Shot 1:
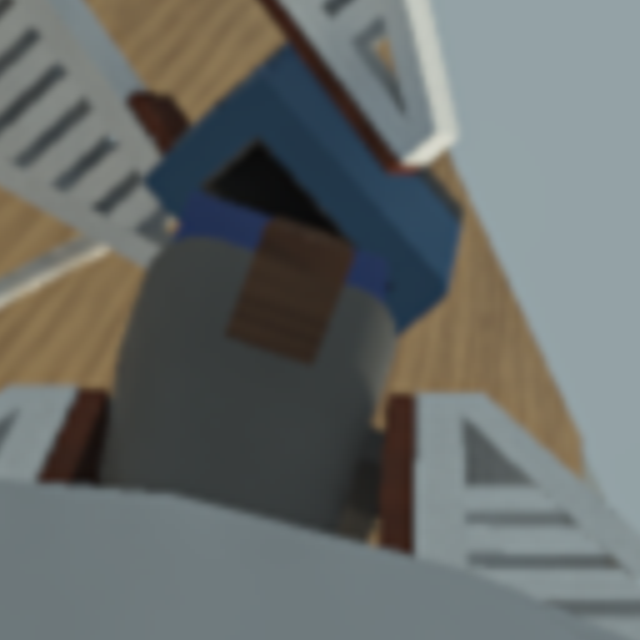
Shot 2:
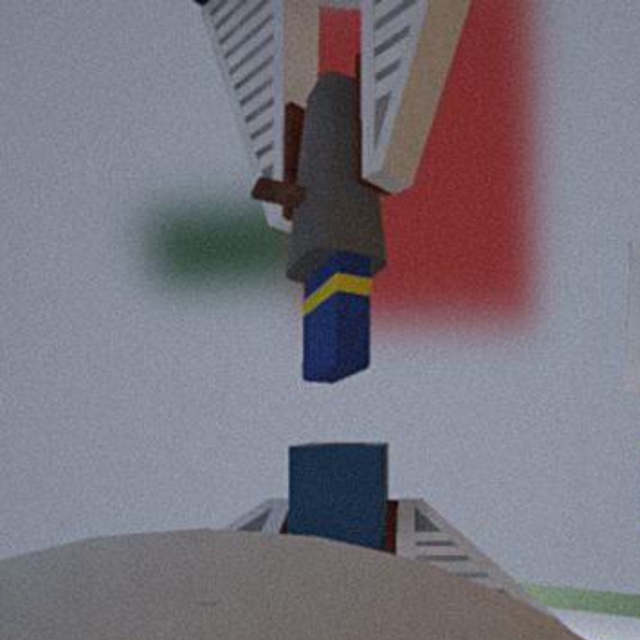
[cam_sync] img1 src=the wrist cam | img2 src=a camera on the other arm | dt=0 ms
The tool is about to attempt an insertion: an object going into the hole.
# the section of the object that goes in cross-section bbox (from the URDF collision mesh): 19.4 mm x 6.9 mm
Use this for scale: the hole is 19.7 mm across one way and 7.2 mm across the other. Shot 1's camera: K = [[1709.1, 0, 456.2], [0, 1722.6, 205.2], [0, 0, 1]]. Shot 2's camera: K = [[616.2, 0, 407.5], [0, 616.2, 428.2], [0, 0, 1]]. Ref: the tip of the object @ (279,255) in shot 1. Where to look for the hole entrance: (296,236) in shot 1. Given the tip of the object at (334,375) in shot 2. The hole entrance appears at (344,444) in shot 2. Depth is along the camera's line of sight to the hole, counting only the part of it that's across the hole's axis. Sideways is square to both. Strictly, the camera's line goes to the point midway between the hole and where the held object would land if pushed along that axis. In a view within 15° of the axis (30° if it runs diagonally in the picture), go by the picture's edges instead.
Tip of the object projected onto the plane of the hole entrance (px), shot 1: (301,215)

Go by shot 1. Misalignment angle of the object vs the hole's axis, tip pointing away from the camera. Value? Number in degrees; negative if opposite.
-2.0

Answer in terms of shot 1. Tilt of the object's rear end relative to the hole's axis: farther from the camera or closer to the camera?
Farther

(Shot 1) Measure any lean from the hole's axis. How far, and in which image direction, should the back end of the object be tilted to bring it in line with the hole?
5.7° to the left
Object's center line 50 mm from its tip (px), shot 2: (336,138)
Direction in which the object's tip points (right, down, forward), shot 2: [0.00, 0.99, -0.10]

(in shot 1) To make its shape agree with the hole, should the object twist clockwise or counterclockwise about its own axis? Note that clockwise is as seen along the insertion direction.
Clockwise
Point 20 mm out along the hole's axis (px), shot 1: (263,299)
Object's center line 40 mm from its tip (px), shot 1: (231,460)

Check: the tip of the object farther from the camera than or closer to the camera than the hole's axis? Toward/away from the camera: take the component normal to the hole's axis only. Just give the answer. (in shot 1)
Closer
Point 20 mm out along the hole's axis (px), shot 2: (344,344)
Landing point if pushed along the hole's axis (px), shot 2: (334,444)

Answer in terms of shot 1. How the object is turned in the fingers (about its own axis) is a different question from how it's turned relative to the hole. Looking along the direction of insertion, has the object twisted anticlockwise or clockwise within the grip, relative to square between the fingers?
clockwise

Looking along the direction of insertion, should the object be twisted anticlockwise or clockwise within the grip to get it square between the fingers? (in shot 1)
anticlockwise
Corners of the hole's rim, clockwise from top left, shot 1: (206,186), (257,142), (386,286), (334,328)
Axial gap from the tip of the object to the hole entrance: 13.7 mm

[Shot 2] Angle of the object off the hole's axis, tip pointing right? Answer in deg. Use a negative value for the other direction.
-0.5
